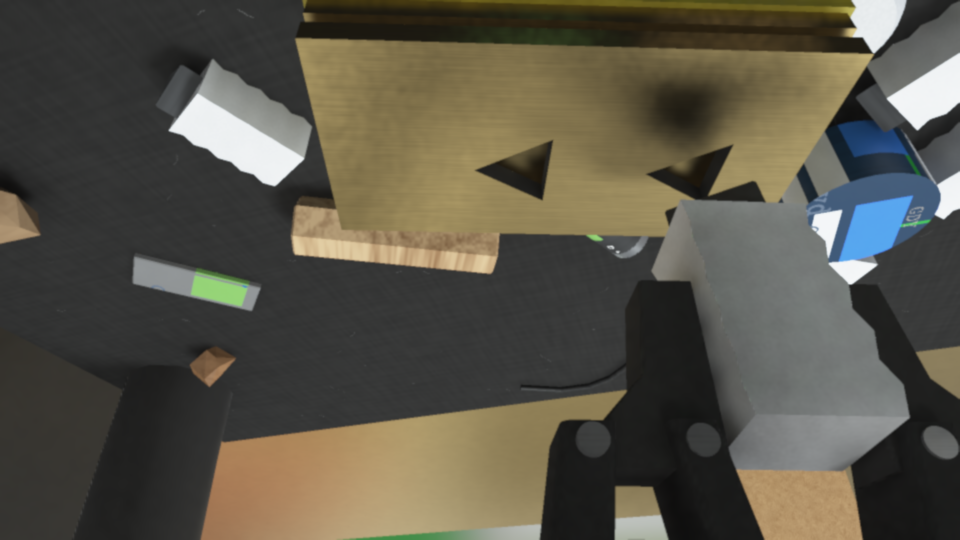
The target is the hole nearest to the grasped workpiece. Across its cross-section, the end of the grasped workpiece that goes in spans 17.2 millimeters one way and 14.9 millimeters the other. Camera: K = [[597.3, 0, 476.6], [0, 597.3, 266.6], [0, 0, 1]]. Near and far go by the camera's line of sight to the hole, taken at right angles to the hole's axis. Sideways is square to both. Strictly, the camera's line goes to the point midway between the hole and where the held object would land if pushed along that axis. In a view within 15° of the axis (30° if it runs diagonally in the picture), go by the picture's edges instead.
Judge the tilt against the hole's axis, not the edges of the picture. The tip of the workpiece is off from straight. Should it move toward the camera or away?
toward

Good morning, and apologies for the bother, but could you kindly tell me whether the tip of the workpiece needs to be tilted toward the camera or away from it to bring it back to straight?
Toward

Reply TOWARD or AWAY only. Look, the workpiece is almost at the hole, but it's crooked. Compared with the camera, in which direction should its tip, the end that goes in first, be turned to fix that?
TOWARD

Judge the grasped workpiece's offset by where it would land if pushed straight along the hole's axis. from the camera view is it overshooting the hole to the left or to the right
to the right

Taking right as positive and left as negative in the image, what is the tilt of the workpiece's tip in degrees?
-3°

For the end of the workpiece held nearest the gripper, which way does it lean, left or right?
right

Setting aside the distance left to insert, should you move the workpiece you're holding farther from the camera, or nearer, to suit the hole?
Farther

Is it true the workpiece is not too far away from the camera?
Yes
